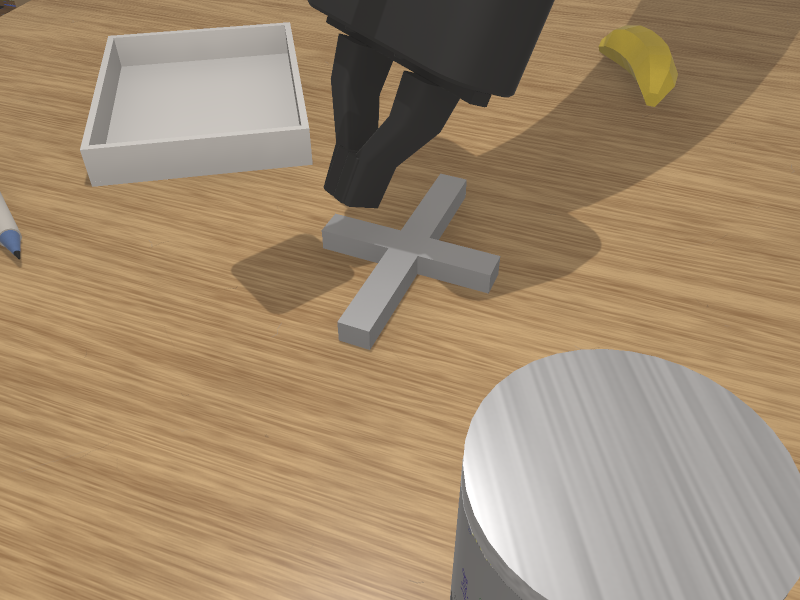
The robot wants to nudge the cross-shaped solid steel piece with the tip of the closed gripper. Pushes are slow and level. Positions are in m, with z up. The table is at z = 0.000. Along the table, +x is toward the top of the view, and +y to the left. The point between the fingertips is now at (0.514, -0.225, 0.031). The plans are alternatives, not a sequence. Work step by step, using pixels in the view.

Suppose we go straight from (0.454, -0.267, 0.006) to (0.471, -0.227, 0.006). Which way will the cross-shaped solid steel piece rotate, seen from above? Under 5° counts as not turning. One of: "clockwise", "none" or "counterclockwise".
Center of mass: (409, 252)
Path: (443, 325) to (352, 299)
Looking along the push, its line passes 0.041 m left of the center of mass.
Pushing on the left turns it clockwise.
Answer: clockwise

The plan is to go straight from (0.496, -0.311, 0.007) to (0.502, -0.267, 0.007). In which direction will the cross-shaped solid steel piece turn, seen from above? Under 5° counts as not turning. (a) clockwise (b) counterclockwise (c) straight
Center of mass: (409, 252)
Path: (531, 260) to (438, 252)
The line of the push goes through the center of mass.
The fingertip meets that side 60° from head-on, so it slides along it, and the force ends up left of the center of mass.
That turns it clockwise.
Answer: a
